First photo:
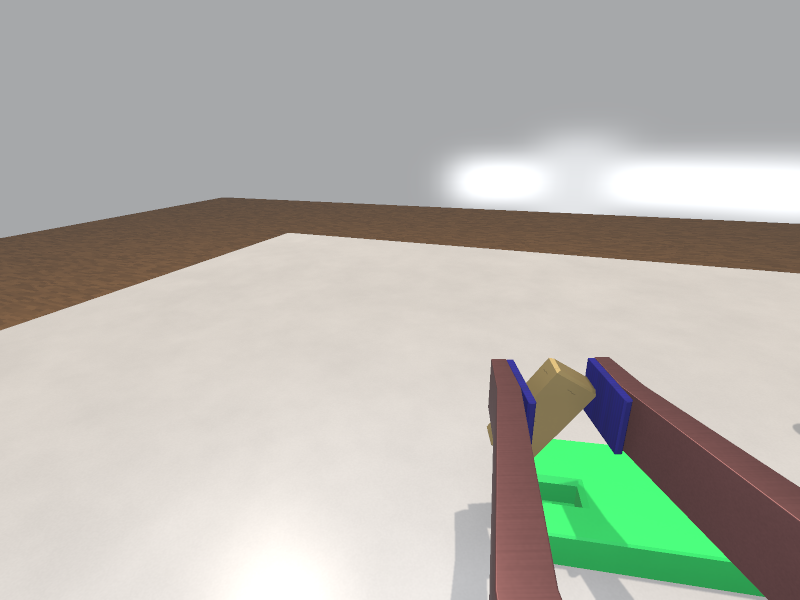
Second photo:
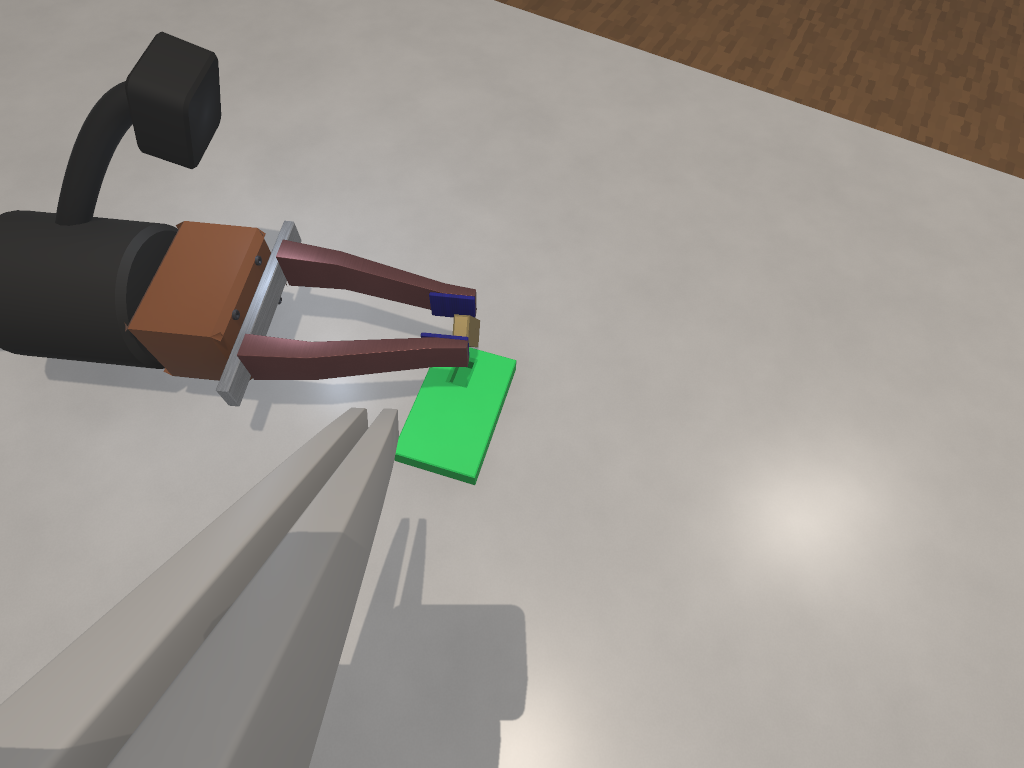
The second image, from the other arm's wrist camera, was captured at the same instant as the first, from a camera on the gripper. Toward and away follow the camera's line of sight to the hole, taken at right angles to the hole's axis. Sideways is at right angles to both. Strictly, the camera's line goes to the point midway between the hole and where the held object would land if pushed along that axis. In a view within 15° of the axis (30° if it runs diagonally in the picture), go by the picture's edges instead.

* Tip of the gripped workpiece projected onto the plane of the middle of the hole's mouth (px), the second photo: [473, 347]
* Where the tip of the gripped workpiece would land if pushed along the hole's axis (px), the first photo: [502, 480]
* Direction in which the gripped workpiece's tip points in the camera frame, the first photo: [-0.51, 0.77, 0.38]
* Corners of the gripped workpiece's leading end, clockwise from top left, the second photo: [467, 321], [478, 322], [477, 345], [466, 344]

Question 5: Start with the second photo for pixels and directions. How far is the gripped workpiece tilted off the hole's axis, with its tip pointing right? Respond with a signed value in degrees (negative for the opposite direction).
11

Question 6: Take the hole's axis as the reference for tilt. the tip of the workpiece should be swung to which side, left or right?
left
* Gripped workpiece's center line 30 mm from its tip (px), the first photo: [566, 382]
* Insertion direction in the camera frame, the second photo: [-0.03, 0.49, 0.87]
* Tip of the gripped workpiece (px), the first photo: [505, 446]

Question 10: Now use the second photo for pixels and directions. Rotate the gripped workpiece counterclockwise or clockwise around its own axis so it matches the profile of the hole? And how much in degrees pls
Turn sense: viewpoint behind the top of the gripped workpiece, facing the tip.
Clockwise, 11°
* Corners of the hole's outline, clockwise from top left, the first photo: [527, 476], [577, 482], [583, 503], [530, 496]
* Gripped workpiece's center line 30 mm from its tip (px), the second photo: [461, 330]

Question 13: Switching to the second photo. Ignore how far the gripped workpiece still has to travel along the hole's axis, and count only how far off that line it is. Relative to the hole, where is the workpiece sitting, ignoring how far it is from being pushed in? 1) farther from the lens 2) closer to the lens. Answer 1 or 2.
1
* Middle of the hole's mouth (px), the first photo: [554, 489]
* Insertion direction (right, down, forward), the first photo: [0.02, 0.94, 0.35]
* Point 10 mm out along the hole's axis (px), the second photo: [461, 361]
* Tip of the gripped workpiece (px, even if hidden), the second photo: [472, 333]
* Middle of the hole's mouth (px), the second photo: [461, 370]

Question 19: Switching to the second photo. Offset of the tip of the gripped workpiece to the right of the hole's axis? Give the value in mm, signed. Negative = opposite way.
7.2

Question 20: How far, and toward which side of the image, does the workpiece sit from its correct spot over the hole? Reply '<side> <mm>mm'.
right 7.2mm
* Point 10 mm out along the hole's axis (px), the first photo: [557, 465]

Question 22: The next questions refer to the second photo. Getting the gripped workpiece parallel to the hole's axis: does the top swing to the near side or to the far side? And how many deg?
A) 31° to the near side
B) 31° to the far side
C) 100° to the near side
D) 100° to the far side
B
